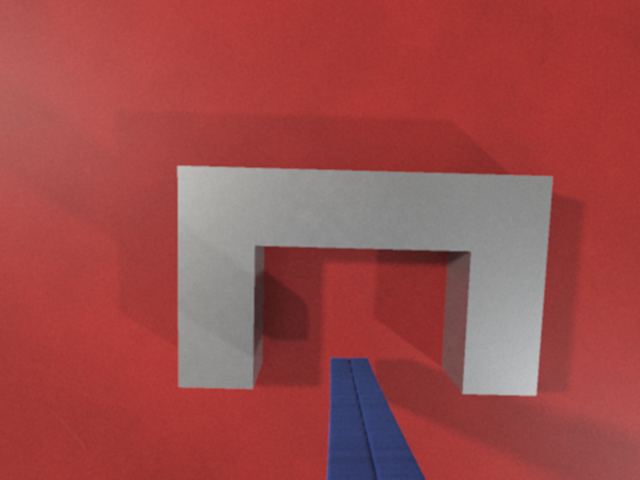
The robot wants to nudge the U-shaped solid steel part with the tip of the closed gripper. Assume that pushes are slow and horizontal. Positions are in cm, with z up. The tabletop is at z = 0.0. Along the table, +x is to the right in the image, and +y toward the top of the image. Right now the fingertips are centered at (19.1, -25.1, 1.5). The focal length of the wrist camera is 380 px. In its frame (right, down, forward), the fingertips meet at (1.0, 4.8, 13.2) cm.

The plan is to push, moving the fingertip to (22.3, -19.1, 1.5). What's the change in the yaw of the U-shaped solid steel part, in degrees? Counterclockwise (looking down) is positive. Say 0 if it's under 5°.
13
